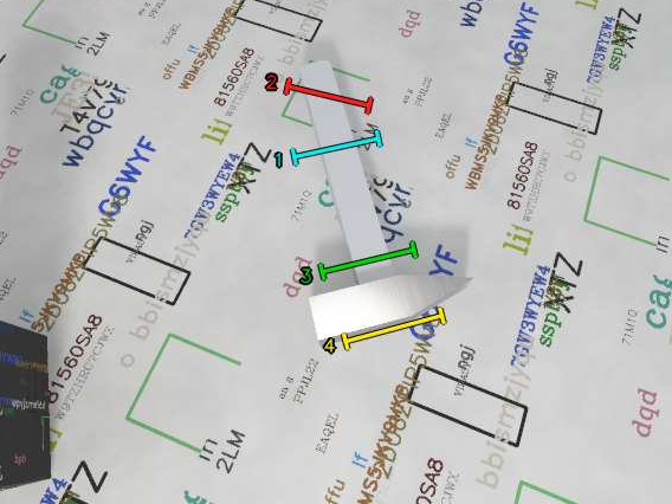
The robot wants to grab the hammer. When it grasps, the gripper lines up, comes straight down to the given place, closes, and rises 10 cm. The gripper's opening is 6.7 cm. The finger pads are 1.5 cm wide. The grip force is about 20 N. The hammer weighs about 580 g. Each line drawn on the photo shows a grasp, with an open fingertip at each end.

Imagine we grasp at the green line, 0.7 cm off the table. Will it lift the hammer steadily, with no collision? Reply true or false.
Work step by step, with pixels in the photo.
Open fingertips: (322, 271) and (413, 249)
Way in: clear.
The fingers overlap it by 1.3 cm from their tips.
Width at the pads: 2.4 cm
Once gripped, the pads press on it head-on.
Weight: about 580 g
Center of mass: (373, 291), 2.4 cm horizontally from the middle of where it's gripped
The pads can hold that.
Answer: true
